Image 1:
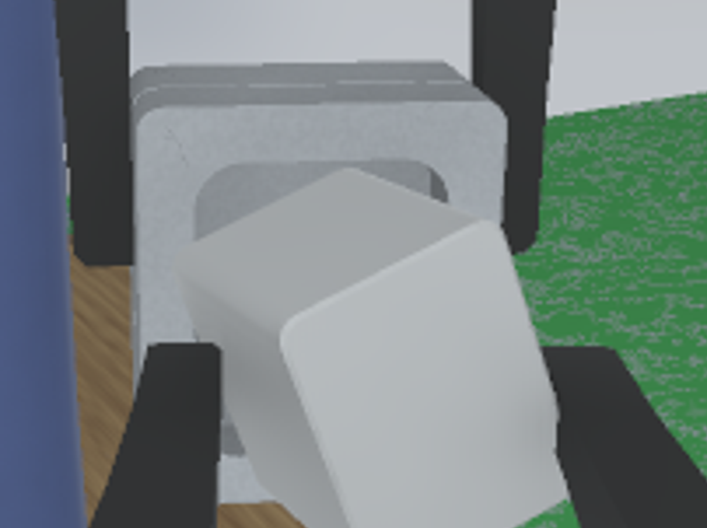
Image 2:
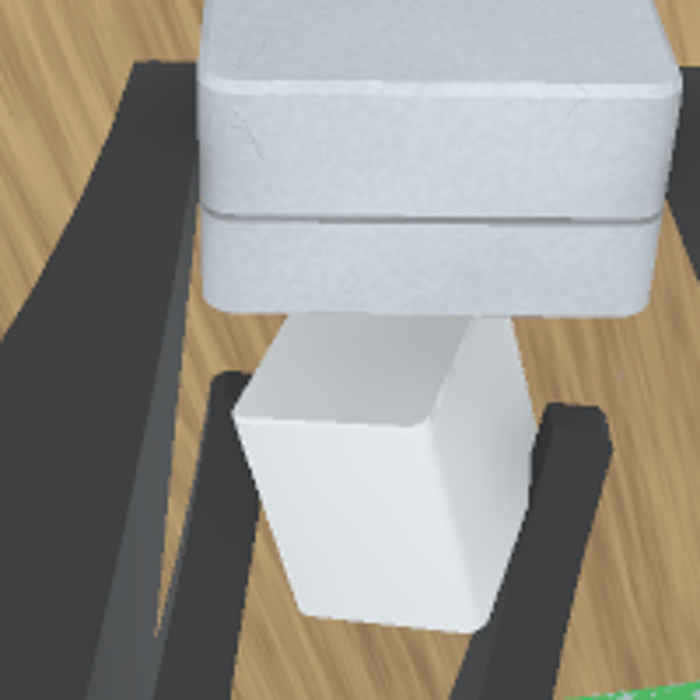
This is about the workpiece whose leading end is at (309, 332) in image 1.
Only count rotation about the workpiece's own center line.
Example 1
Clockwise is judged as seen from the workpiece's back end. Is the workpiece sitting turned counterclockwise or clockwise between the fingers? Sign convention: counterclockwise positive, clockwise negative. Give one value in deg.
+21.9
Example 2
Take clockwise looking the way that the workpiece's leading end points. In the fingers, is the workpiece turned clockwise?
no
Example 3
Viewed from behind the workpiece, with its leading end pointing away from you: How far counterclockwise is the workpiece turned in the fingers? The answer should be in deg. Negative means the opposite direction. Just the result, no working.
+21.9
